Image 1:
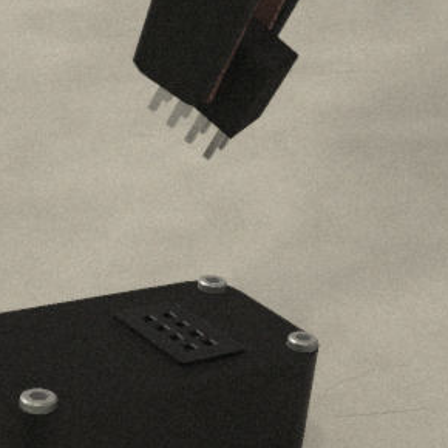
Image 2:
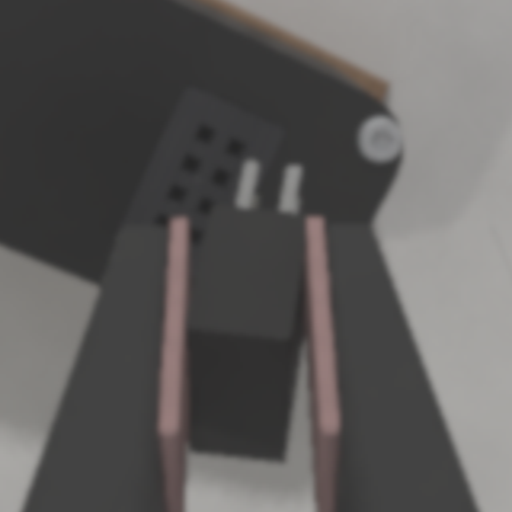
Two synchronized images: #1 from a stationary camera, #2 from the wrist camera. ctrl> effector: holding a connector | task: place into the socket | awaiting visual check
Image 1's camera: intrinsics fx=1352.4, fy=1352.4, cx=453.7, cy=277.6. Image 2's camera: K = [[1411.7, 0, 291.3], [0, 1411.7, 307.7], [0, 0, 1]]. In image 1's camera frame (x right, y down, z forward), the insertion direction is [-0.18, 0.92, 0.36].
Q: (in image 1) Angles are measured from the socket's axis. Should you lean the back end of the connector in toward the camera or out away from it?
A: away

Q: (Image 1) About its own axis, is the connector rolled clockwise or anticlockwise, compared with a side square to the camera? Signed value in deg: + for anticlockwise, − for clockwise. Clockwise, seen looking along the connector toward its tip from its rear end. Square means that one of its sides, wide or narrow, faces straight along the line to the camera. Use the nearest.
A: -16

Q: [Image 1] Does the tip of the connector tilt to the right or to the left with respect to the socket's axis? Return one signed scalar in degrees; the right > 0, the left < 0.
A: -17

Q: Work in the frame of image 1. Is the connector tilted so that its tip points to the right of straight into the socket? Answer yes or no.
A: no

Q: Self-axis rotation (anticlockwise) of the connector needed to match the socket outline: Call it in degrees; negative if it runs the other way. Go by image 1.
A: -25

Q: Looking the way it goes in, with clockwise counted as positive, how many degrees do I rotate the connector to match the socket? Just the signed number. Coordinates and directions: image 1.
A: +25

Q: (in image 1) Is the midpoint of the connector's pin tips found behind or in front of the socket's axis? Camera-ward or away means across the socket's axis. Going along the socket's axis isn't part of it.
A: Behind

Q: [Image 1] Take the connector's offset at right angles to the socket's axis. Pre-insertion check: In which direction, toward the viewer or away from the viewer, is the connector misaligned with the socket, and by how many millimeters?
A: Away from the viewer, 7 mm
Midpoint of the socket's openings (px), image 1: (178, 330)
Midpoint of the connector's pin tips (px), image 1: (186, 127)
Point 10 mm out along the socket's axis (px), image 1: (183, 288)
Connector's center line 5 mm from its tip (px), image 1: (195, 112)
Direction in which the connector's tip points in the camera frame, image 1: [-0.51, 0.58, 0.64]
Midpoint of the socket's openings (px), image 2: (199, 186)
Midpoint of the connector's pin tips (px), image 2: (271, 216)
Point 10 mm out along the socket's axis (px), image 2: (206, 202)
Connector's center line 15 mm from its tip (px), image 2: (255, 302)
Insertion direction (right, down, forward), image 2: [-0.16, -0.31, 0.94]
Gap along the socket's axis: 44 mm
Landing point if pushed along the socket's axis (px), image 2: (229, 146)
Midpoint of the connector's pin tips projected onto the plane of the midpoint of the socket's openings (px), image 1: (164, 315)

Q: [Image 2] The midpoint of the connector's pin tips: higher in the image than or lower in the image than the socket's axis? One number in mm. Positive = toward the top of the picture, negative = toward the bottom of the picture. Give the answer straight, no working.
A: 6

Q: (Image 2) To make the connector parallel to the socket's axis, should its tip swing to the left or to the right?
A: Left

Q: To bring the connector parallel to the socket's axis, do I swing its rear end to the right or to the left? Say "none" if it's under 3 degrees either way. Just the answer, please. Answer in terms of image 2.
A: Right
